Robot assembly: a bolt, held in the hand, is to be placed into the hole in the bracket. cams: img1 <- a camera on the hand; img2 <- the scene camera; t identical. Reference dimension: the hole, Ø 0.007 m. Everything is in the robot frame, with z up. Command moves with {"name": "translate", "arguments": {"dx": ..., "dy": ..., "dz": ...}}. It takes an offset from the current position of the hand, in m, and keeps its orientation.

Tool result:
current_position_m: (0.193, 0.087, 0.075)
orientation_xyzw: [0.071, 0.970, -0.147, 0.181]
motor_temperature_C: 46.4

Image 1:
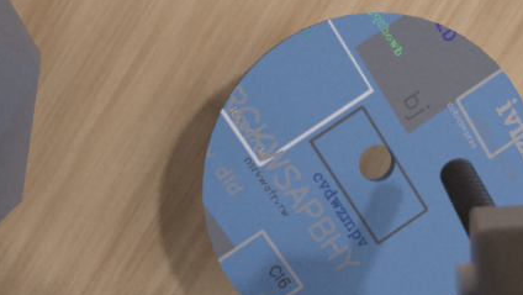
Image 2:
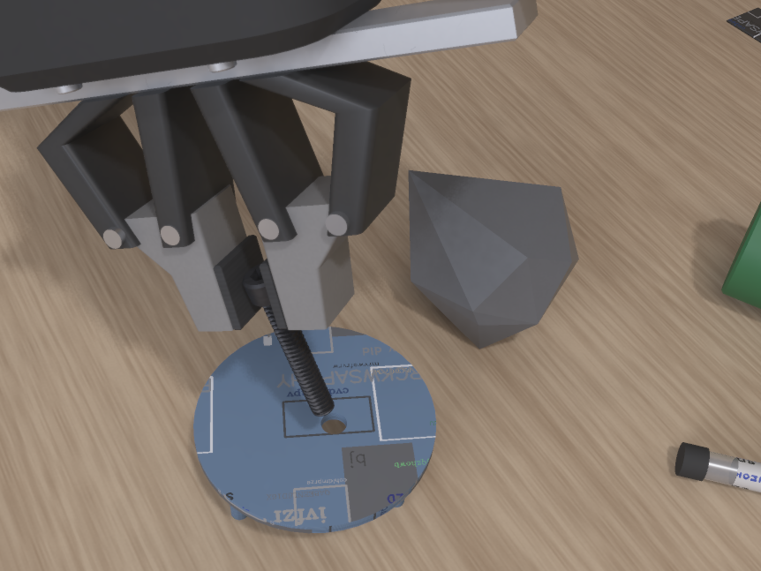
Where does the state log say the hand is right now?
(0.193, 0.087, 0.075)
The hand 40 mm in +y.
{"name": "translate", "arguments": {"dx": 0.000, "dy": 0.040, "dz": 0.000}}
